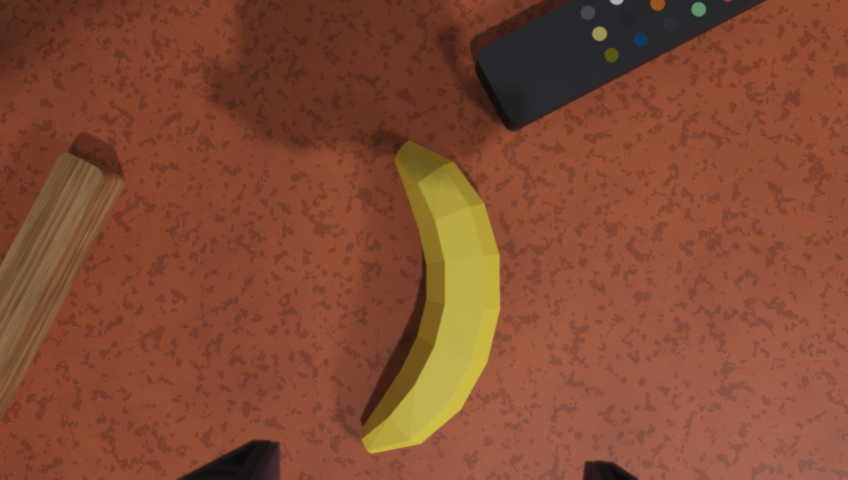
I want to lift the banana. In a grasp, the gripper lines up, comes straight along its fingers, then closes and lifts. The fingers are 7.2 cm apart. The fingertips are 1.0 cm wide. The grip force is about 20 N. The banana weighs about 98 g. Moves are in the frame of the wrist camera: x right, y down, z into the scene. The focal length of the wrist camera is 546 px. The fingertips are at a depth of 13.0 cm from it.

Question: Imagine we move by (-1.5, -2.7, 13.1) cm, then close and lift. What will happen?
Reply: A finger hits the banana on the way in.

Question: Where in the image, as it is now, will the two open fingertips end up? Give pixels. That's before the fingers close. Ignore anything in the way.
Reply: (321, 293) and (471, 301)

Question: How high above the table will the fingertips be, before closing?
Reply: 1.8 cm

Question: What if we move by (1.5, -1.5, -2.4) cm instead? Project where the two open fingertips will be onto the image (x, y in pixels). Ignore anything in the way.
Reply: (326, 430) and (696, 453)

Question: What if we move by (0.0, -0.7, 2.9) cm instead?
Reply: (306, 398) and (553, 412)
